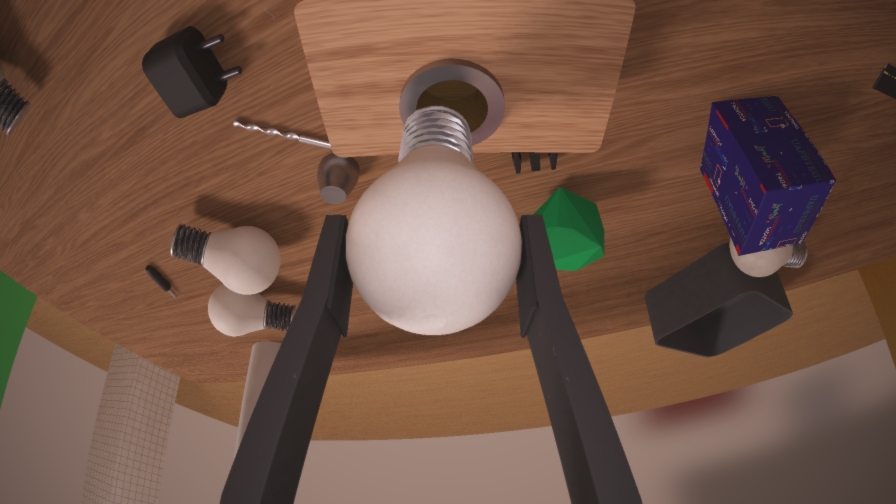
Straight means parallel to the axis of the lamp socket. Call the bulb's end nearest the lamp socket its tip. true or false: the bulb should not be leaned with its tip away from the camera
true

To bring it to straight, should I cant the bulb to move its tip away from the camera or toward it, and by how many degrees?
Tip toward the camera, 5°

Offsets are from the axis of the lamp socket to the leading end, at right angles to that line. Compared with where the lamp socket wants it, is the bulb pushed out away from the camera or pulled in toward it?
Pushed out

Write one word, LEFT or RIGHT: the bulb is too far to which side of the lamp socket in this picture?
LEFT

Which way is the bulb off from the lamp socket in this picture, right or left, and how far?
Left, 5.7 mm
